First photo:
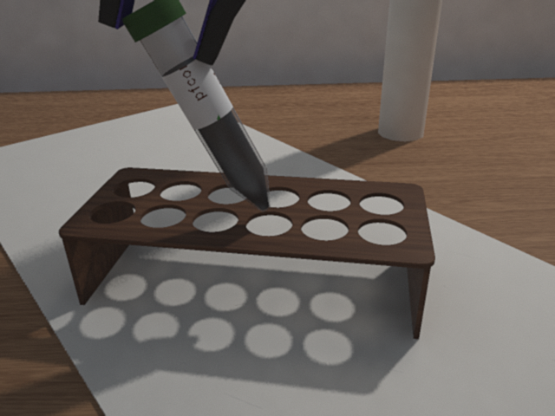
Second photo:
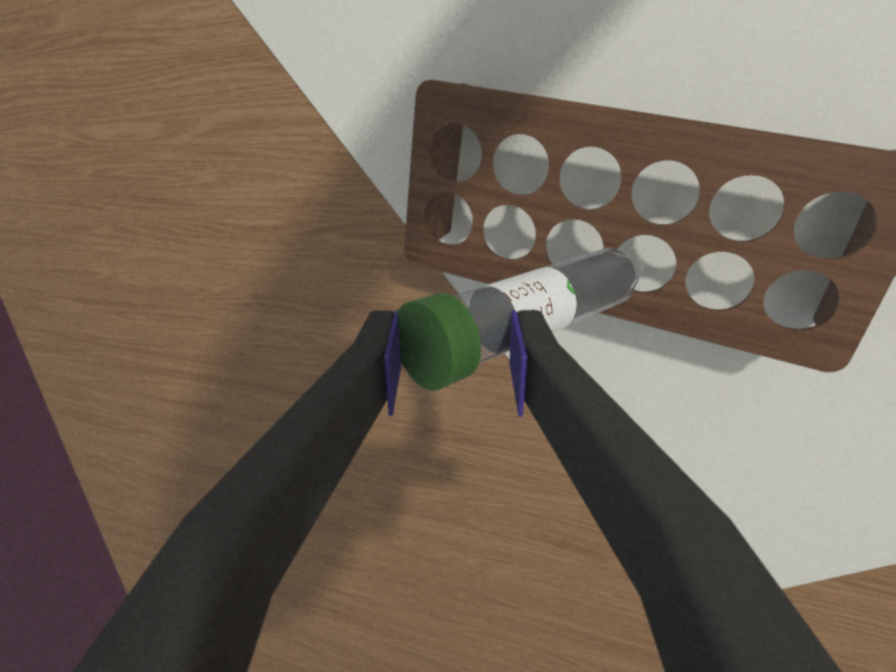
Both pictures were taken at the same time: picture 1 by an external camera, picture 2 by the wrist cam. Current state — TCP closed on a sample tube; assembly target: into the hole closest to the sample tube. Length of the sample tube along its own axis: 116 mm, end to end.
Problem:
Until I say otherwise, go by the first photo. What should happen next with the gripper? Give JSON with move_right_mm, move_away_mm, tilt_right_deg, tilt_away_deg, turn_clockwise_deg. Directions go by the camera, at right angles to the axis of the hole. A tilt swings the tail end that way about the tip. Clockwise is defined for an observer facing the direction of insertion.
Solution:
{"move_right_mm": 1.5, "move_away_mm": -2.0, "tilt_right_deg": 26, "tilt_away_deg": -3, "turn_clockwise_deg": 0}
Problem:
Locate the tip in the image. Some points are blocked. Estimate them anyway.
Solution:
(265, 208)
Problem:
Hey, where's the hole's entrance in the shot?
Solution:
(269, 223)
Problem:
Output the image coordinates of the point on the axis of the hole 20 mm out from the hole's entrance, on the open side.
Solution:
(268, 191)
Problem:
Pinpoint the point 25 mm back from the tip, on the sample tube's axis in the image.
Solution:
(244, 171)
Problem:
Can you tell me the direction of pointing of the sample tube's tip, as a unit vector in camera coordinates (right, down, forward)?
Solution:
[0.45, 0.79, 0.41]
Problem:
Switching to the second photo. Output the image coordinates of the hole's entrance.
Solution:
(643, 264)
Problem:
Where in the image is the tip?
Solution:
(638, 266)
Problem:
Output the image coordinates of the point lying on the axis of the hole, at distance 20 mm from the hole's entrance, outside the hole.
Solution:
(638, 279)
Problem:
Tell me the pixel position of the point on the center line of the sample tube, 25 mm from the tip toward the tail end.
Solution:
(603, 279)
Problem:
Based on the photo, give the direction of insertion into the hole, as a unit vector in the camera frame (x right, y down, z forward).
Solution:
[0.38, -0.41, 0.83]
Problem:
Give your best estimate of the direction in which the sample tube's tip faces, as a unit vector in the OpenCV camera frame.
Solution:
[0.75, -0.28, 0.60]
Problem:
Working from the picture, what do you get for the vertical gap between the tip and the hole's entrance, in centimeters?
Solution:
0.8
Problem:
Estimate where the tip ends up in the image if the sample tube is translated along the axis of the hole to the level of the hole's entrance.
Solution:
(640, 260)
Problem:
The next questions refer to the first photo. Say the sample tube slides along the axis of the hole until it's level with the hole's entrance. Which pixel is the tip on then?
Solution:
(266, 221)
